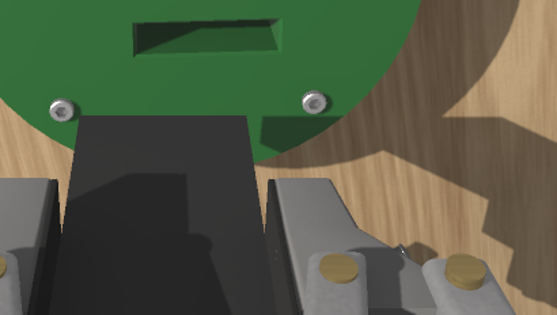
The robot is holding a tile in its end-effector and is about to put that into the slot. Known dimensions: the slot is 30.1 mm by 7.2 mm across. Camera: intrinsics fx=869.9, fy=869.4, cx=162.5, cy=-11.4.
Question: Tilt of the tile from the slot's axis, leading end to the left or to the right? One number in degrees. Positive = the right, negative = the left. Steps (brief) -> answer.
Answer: Leading end at (163, 130)
30 mm back along its center line: (163, 246)
If it were straight, that would be at (168, 240)
The difference has a component of 6.1 px to the left
At about 6.71 px/mm, that's 6.1 / 6.71 = 0.9 mm
Its rear end leans asin(0.9 / 30) = 2° that way, so its leading end points to the right
Final answer: 2

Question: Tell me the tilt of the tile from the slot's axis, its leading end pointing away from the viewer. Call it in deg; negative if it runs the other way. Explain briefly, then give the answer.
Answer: If it were straight, the tile would be seen about 33° from end-on
It's seen about 35° from end-on
Its rear end leans 35 - 33 = 2° away from the viewer, so its leading end points toward the viewer
Final answer: -2

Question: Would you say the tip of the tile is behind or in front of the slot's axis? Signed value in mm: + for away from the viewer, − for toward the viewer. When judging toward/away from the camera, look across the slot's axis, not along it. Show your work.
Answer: Leading end at (163, 130), slot at (207, 38)
Gap along the axis ≈ 28.8 mm
Pushed straight in, it lands at (159, 55)
Its miss has a component of 12.5 px away from the viewer
Scale that way ≈ 4.24 px/mm
Offset = 12.5 / 4.24 = 2.9 mm
Final answer: 2.9

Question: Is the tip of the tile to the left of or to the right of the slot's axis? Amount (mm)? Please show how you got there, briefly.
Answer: Leading end at (163, 130), slot at (207, 38)
Gap along the axis ≈ 28.8 mm
Pushed straight in, it lands at (159, 55)
Its miss has a component of 49.8 px to the left
Scale that way ≈ 4.76 px/mm
Offset = 49.8 / 4.76 = 10.5 mm
Final answer: Left, 10.5 mm

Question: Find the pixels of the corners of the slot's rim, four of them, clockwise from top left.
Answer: (135, 24), (279, 20), (278, 51), (136, 55)

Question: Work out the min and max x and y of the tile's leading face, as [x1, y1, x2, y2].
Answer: [79, 114, 246, 146]

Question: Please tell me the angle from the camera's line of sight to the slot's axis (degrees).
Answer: 27°

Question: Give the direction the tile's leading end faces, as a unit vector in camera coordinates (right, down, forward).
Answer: [0.00, -0.43, 0.90]
